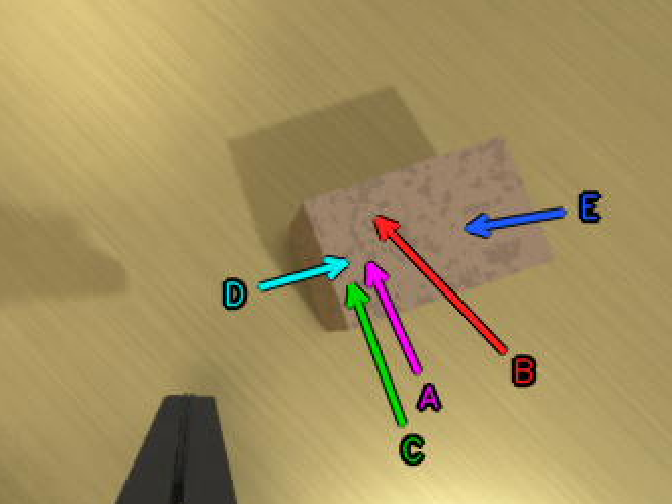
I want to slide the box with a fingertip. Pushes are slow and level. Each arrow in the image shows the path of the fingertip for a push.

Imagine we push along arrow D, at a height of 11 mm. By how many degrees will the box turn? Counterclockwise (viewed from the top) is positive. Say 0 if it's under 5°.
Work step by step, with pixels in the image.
The push goes from [261, 286] to [344, 263].
In the image, it goes mostly right.
The center of mass is at [406, 242]. Projected to the push's height, it's at [397, 247].
The push's line passes through the center of mass.
Pushing right, through the center of mass, slides it with almost no turn.
Answer: 0
